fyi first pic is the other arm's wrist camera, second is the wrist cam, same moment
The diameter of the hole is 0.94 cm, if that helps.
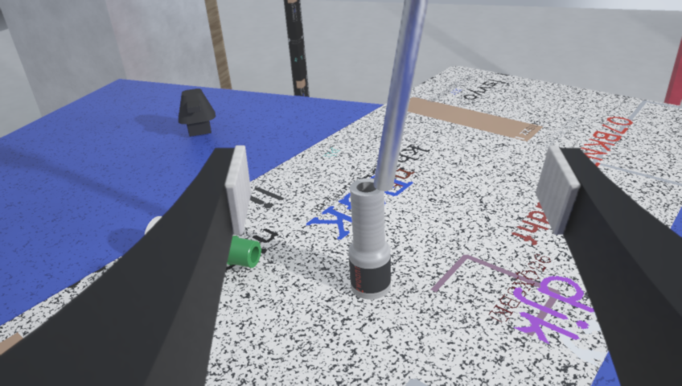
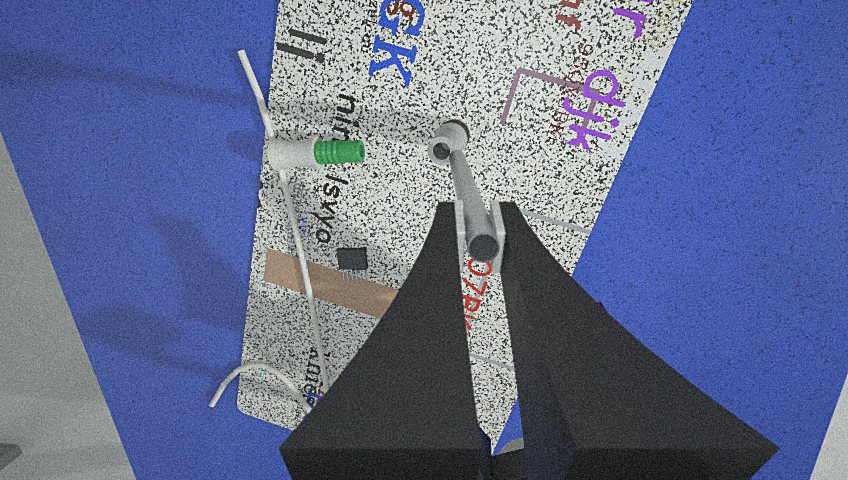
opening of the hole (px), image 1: [366, 186]
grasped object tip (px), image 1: [383, 185]
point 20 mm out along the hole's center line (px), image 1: [365, 147]
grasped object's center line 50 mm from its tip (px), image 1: [402, 77]
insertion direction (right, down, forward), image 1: [0.06, 0.85, 0.53]
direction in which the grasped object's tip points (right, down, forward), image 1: [-0.10, 0.81, 0.57]
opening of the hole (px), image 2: [441, 151]
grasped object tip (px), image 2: [456, 158]
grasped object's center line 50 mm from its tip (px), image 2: [463, 180]
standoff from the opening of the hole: 4.0 mm
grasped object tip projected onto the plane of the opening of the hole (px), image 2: [457, 156]
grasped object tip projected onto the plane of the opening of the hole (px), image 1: [383, 193]

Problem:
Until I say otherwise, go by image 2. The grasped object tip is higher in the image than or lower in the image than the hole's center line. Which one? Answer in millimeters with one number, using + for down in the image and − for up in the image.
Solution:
2.6

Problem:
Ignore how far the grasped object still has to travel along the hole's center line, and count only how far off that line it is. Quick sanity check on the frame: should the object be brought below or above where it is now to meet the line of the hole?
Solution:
Above

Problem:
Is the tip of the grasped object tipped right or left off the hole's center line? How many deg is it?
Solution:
left, 10 degrees

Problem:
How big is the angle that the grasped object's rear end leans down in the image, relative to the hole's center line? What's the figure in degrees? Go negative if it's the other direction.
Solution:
-1

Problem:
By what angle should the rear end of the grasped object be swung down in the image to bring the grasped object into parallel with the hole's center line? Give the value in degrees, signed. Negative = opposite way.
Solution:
1

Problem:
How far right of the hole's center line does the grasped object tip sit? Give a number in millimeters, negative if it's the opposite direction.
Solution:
8.9
